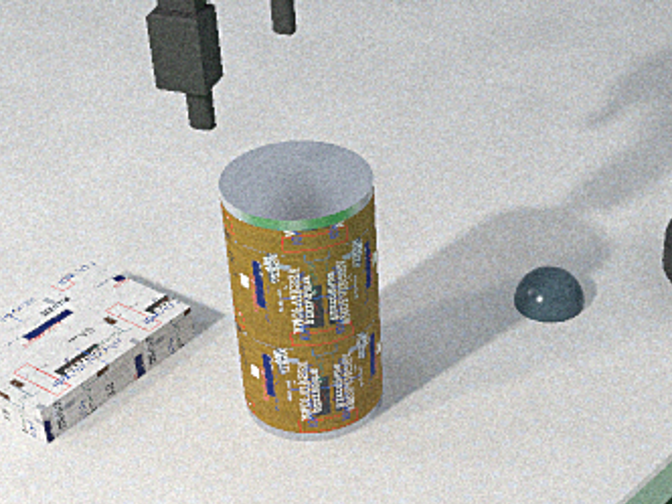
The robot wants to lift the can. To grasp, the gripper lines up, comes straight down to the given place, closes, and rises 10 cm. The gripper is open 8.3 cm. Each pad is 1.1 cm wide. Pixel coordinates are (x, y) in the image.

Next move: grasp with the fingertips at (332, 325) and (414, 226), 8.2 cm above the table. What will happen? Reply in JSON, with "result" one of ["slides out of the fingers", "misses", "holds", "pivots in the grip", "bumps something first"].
{"result": "slides out of the fingers"}
